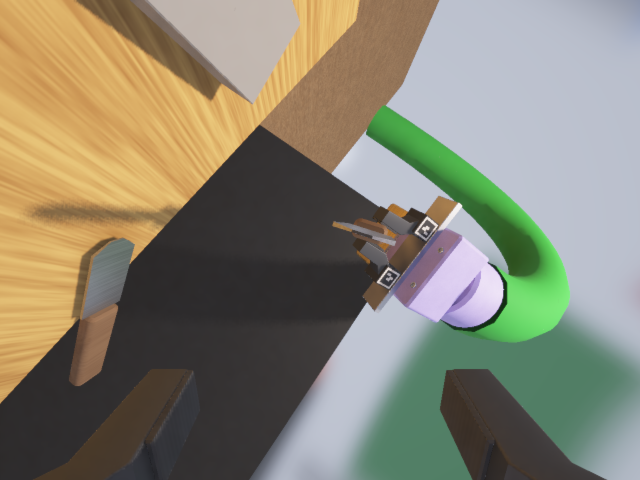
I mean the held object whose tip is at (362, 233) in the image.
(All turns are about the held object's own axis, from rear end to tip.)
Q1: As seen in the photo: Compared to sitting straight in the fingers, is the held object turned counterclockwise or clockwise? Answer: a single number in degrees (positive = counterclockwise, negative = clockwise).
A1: 18
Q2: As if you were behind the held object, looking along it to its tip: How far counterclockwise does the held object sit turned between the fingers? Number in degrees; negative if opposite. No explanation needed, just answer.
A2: -18
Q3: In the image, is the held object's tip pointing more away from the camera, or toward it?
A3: Toward
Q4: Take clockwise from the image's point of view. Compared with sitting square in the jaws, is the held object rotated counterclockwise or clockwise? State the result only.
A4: Counterclockwise
